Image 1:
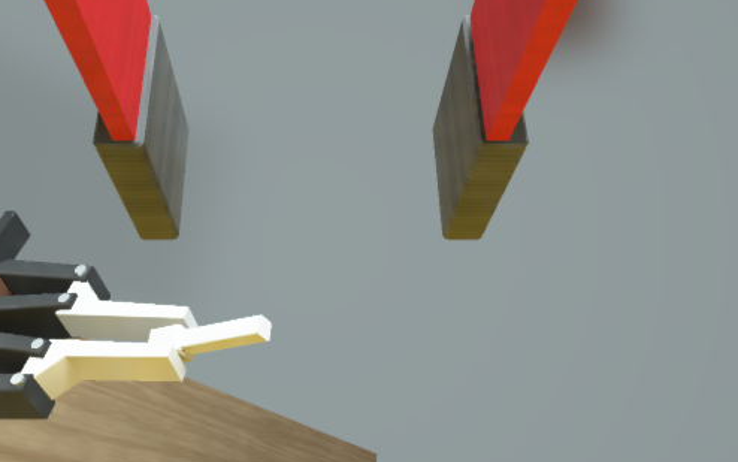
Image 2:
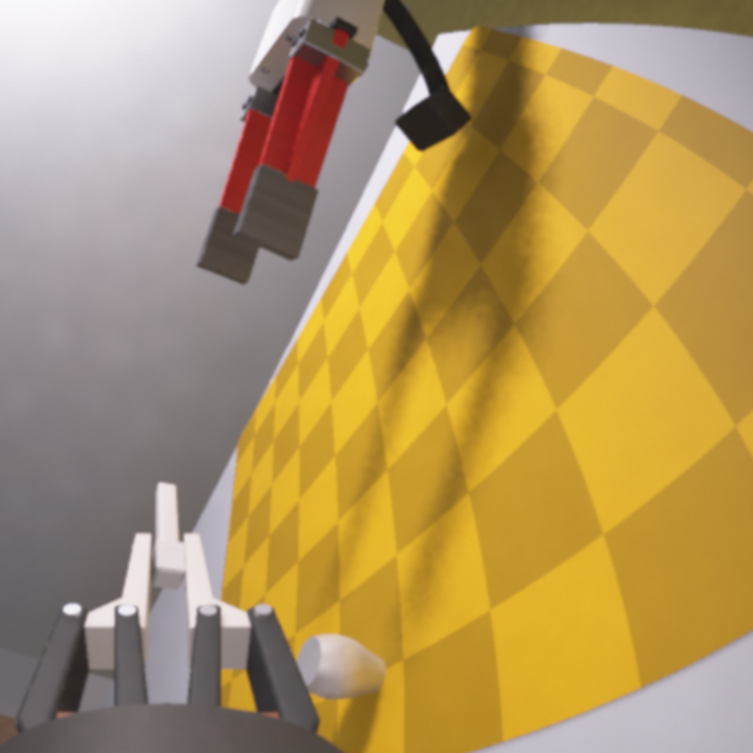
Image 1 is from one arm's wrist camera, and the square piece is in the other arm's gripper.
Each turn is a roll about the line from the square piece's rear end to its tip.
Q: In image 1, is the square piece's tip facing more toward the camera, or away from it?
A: Toward
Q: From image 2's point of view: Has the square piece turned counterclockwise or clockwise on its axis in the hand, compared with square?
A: Clockwise
